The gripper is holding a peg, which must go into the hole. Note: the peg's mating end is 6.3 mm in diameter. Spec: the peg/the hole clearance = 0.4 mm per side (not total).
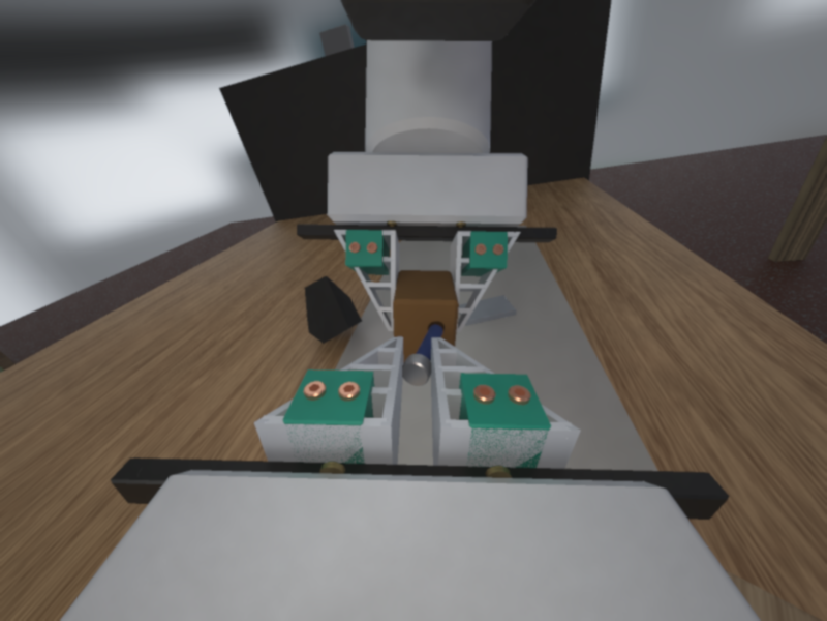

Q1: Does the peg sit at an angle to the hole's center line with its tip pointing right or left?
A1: Right
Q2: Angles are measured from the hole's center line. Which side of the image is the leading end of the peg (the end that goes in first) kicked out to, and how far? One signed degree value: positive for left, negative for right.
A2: -16°
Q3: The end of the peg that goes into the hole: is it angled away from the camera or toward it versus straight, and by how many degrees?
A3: Away from the camera, 4°
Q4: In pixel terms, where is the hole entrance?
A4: x=436, y=328
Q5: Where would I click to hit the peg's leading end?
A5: x=436, y=330
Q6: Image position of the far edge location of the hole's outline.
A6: x=437, y=335
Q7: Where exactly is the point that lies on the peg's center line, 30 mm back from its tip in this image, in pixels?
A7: x=416, y=371
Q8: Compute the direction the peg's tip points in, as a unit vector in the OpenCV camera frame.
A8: [0.31, -0.43, 0.85]
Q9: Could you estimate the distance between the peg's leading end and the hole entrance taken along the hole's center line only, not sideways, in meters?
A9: 0.002 m
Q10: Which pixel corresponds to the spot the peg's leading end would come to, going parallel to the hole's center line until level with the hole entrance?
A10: x=435, y=328
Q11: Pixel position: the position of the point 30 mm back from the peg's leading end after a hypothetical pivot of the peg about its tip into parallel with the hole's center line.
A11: x=439, y=377
